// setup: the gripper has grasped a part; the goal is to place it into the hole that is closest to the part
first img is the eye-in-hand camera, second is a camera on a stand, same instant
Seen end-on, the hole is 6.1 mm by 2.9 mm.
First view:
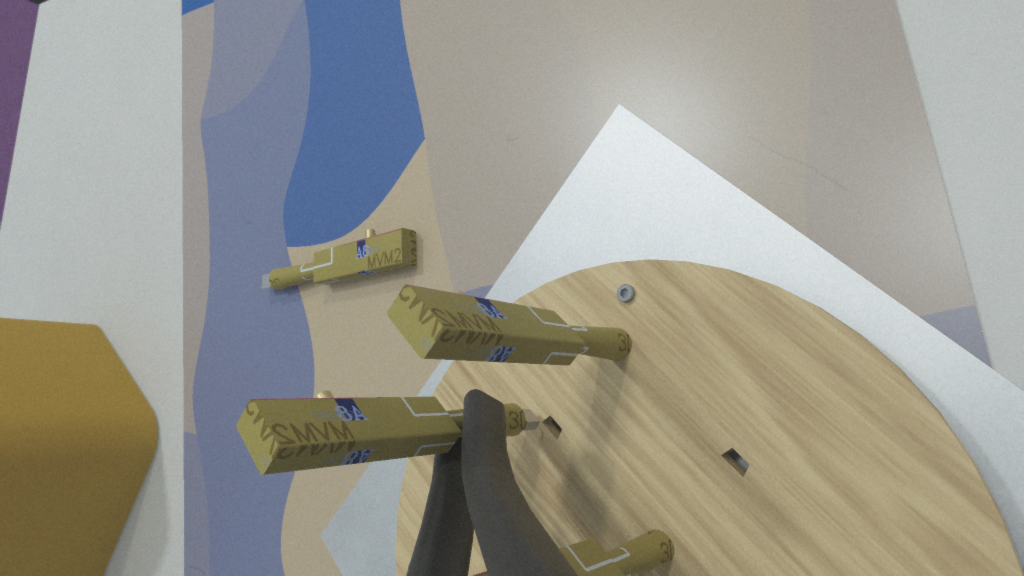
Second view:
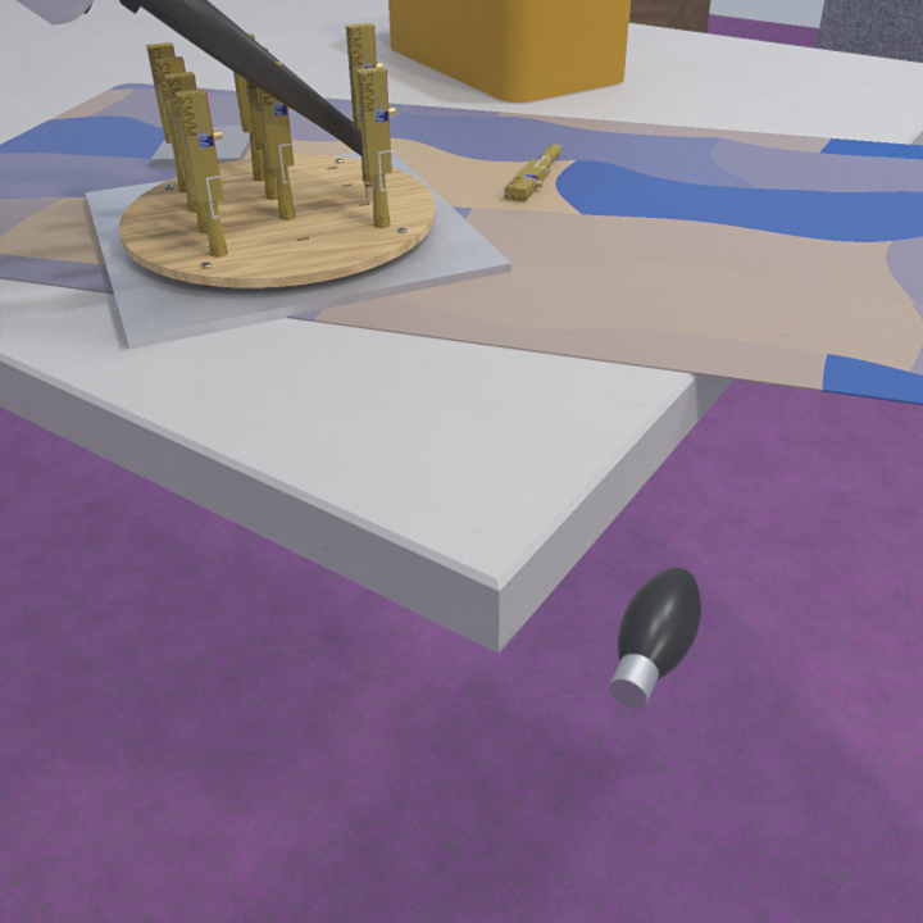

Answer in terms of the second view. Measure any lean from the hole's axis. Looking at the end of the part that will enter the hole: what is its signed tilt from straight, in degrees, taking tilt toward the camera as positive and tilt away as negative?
1.7°

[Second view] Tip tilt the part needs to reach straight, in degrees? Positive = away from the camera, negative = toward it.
+1.7°

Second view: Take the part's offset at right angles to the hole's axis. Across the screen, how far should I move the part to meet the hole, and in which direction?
3.7 mm to the left

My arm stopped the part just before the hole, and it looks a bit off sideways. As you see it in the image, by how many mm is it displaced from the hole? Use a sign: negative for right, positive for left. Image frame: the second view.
-3.7 mm

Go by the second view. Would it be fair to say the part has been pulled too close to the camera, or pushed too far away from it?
pushed

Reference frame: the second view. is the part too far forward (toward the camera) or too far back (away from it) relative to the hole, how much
too far back, 2.5 mm

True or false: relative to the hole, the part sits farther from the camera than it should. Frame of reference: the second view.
True
